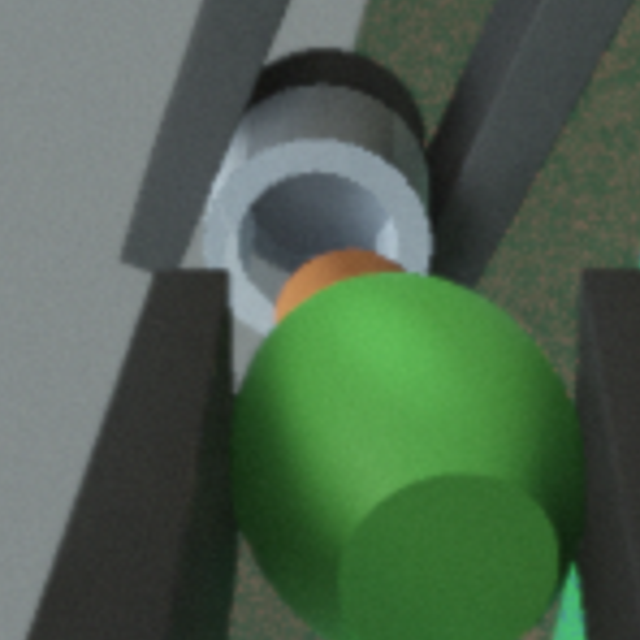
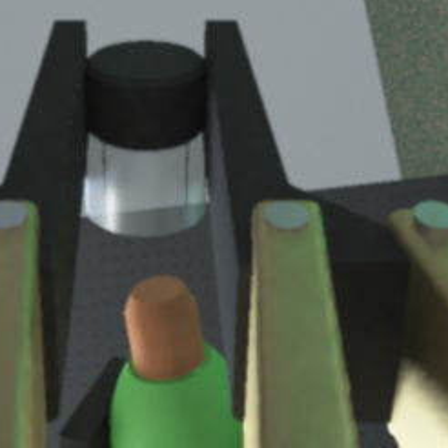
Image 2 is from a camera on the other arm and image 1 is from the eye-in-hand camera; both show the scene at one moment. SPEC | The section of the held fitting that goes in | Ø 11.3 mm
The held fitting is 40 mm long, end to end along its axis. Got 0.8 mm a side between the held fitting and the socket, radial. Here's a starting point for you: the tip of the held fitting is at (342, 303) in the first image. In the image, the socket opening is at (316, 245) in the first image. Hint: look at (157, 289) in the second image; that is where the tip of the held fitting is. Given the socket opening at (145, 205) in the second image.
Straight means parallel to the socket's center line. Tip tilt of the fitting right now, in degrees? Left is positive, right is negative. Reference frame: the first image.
+10°

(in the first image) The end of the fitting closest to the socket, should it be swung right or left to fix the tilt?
It should be swung right.

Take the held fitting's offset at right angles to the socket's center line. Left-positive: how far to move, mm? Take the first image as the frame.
2.3 mm

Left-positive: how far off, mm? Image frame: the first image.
-2.3 mm

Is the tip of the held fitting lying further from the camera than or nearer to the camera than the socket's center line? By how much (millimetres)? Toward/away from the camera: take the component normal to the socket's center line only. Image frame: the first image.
1.3 mm nearer

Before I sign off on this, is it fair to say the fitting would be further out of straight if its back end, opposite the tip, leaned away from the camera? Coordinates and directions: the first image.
No
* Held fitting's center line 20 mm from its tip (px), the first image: (389, 422)
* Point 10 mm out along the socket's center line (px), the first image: (312, 297)
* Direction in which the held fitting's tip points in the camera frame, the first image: [-0.18, -0.36, 0.92]
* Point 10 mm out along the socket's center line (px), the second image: (145, 263)
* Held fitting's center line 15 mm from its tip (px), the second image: (172, 375)
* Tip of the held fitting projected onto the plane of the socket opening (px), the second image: (157, 211)
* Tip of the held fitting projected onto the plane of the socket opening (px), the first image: (346, 232)

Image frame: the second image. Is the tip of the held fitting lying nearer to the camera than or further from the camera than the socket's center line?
Nearer

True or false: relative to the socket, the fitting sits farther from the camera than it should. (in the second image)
False
